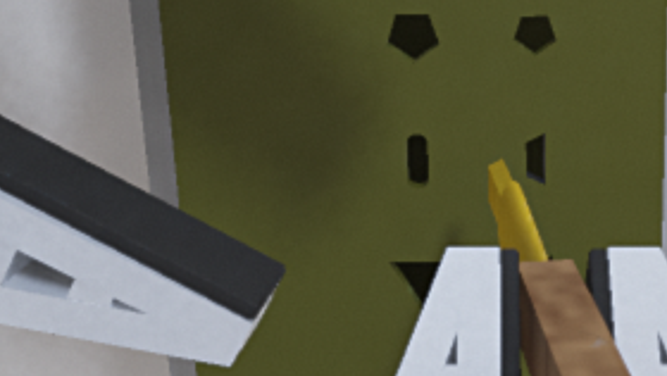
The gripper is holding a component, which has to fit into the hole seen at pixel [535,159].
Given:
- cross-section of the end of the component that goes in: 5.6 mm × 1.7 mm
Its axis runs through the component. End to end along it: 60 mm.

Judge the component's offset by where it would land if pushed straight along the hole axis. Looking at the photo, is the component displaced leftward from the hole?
Yes
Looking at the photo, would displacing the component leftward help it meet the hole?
No
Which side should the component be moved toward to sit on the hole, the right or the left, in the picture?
right
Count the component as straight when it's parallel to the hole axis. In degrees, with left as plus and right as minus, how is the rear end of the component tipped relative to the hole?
-8°
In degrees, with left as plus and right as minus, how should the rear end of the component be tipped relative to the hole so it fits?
+8°
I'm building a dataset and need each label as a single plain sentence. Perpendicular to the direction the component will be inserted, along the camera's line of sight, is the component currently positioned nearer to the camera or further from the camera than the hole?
It is positioned nearer to the camera.
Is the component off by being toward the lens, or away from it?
Toward the lens, 1.1 mm.
